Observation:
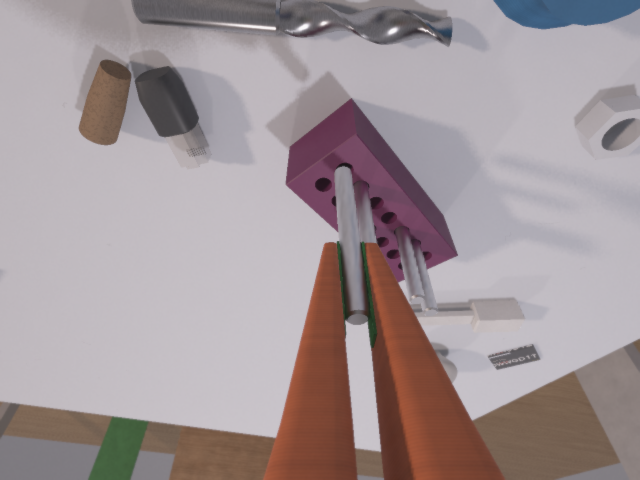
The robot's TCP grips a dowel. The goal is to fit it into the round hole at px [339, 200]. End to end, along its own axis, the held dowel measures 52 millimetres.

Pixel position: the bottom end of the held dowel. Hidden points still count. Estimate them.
(342, 172)
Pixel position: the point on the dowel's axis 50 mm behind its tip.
(356, 310)
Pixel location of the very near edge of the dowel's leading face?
(342, 167)
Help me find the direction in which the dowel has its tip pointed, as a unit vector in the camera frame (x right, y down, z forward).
[0.00, -0.71, 0.71]
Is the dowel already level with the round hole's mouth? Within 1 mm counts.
no
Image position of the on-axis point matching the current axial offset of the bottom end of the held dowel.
(341, 223)
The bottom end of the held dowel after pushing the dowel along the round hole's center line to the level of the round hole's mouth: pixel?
(341, 150)
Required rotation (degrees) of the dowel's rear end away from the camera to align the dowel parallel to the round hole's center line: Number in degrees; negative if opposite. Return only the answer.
0
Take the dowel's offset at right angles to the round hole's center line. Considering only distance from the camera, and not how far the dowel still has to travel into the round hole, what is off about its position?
It is too close to the camera
